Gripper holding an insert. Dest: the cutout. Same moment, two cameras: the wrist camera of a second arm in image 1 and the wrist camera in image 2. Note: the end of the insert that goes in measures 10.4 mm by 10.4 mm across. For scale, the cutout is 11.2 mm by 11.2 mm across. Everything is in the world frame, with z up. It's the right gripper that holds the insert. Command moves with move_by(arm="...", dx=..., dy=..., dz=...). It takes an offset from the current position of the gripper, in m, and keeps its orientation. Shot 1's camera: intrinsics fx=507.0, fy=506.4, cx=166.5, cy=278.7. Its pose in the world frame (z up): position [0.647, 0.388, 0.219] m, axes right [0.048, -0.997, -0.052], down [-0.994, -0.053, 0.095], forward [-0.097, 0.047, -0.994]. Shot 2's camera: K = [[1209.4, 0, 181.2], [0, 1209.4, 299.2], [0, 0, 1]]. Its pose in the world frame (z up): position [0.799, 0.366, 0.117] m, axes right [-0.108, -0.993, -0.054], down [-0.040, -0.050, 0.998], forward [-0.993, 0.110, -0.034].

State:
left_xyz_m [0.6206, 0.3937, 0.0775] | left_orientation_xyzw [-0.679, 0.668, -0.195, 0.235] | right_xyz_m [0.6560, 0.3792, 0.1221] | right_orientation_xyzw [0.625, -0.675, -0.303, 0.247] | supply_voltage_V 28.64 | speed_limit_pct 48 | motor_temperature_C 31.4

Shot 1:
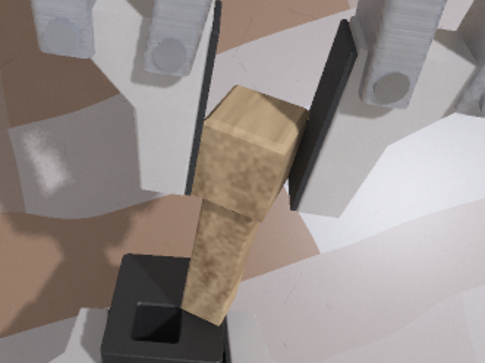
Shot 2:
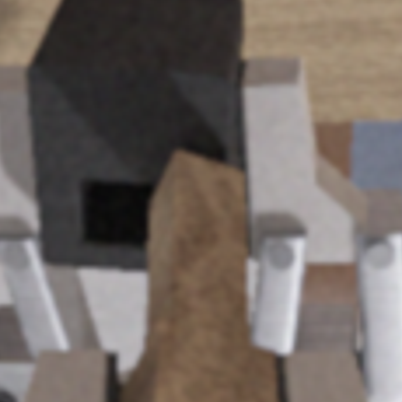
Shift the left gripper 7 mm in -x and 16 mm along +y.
move_by(arm="left", dx=-0.0070, dy=0.0160, dz=0.0000)
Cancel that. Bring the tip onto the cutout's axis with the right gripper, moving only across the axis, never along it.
move_by(arm="right", dx=-0.0039, dy=0.0120, dz=0.0046)
